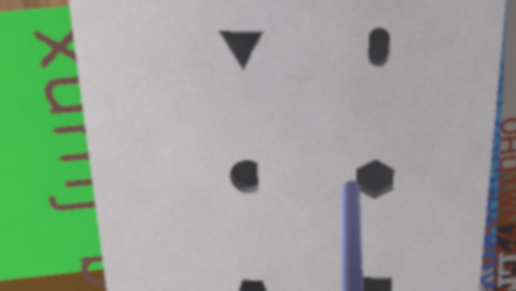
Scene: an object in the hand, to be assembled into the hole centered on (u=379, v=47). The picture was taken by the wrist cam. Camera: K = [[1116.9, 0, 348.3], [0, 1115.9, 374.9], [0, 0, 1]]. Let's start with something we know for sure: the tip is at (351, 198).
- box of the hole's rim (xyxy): [367, 27, 390, 66]
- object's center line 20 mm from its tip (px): (351, 247)
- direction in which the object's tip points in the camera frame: [0.00, -0.55, 0.84]
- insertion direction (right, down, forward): [0.02, -0.58, 0.82]
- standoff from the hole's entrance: 35 mm
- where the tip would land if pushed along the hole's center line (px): (354, 123)
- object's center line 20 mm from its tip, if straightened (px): (349, 251)

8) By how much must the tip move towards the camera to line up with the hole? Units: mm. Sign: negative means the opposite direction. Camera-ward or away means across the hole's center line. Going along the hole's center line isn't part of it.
16

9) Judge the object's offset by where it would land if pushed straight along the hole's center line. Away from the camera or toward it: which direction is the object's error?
Away from the camera.

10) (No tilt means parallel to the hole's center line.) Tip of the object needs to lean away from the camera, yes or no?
No
